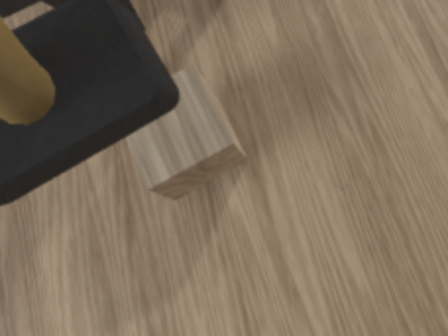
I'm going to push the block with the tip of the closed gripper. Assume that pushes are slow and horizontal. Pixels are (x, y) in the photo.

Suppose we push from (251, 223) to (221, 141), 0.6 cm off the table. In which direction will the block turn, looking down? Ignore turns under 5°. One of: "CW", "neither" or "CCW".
CCW
